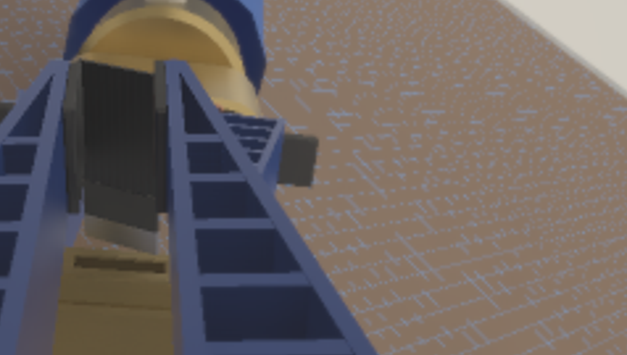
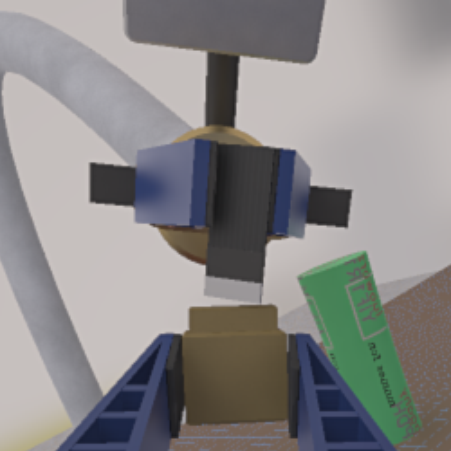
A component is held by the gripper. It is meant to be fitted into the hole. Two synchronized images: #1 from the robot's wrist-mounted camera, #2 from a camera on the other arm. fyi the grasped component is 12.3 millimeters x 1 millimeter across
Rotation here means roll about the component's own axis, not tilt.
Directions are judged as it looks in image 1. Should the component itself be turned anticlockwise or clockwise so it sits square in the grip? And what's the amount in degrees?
27° anticlockwise
